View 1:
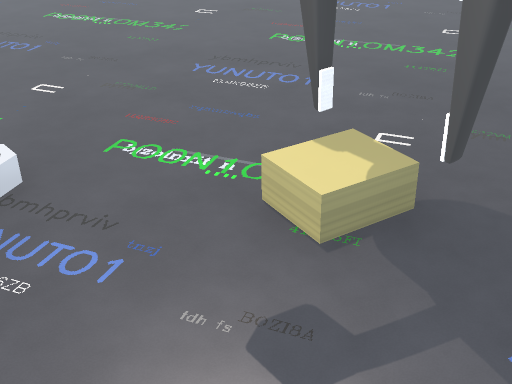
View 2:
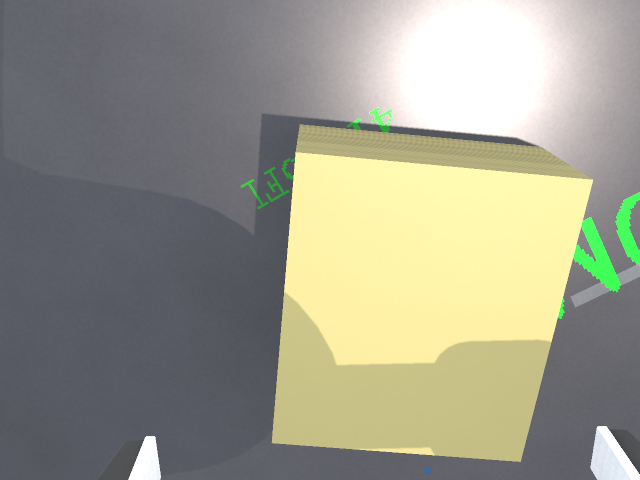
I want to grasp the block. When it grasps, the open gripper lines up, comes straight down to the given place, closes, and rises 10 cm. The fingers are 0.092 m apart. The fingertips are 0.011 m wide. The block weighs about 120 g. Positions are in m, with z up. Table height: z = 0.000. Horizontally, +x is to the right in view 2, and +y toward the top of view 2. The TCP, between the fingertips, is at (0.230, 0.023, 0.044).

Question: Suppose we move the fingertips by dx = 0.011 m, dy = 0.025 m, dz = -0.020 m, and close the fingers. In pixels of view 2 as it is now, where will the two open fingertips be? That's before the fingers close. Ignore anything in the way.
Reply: (217, 307) and (621, 298)

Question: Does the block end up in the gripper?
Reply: Yes

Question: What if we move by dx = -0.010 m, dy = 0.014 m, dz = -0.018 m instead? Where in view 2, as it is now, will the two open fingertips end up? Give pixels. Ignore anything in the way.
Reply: (128, 354) and (526, 345)
